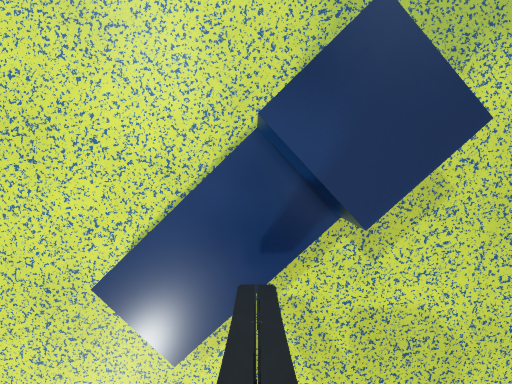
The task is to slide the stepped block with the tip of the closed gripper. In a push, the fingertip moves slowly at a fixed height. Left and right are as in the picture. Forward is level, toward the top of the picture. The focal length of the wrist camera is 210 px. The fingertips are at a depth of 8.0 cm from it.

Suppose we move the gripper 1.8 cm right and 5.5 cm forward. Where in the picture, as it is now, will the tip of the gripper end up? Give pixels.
(306, 141)

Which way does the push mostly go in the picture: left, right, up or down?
up

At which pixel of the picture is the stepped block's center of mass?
(282, 188)

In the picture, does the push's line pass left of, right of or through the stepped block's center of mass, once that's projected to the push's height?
Through it

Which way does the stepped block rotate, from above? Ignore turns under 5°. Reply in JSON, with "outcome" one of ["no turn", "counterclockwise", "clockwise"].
{"outcome": "no turn"}

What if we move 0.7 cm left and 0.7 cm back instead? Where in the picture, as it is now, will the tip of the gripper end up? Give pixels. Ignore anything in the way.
(238, 306)

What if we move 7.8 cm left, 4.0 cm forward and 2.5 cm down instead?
(93, 179)

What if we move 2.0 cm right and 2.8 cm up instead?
(338, 350)

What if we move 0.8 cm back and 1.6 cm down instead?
(256, 284)
